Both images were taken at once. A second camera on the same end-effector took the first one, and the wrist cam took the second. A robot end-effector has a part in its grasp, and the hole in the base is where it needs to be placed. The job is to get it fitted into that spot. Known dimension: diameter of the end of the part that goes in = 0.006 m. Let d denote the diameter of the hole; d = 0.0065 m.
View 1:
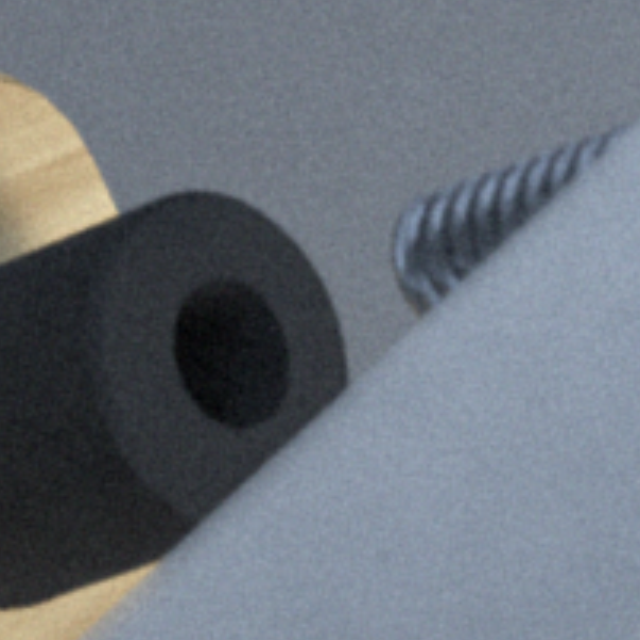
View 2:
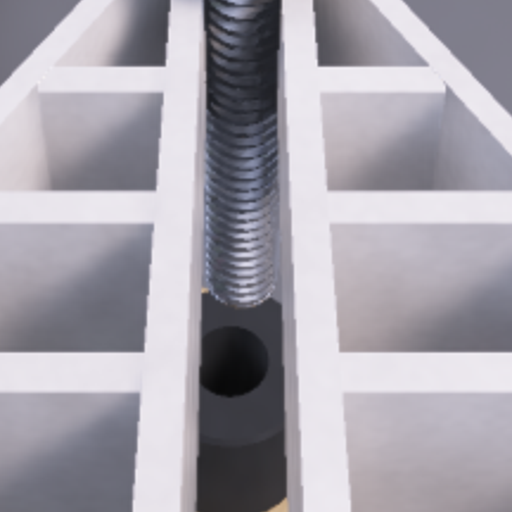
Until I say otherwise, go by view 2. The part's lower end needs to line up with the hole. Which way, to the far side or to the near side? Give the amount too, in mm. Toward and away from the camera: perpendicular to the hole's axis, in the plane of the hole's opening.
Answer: 2 mm to the near side
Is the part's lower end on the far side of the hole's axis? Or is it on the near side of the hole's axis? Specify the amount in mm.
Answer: 2 mm to the far side
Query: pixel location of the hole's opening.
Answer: (230, 360)
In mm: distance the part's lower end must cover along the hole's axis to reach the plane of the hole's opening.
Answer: 10 mm
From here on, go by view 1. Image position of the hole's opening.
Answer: (233, 352)
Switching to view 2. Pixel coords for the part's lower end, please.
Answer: (241, 277)
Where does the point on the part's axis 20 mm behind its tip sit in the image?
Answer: (244, 121)
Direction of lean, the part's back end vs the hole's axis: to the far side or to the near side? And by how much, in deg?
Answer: 2 deg to the near side
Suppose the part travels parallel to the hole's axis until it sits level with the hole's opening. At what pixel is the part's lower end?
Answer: (241, 342)
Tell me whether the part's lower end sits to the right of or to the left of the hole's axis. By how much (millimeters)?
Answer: 1 mm right
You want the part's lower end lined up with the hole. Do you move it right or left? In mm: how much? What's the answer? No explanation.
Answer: 1 mm left
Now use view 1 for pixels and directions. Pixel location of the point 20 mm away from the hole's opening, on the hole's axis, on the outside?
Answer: (616, 207)
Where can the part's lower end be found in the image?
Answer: (436, 264)
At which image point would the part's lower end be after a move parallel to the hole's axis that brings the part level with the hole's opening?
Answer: (259, 332)
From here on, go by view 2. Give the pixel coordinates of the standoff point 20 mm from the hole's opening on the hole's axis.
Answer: (229, 217)
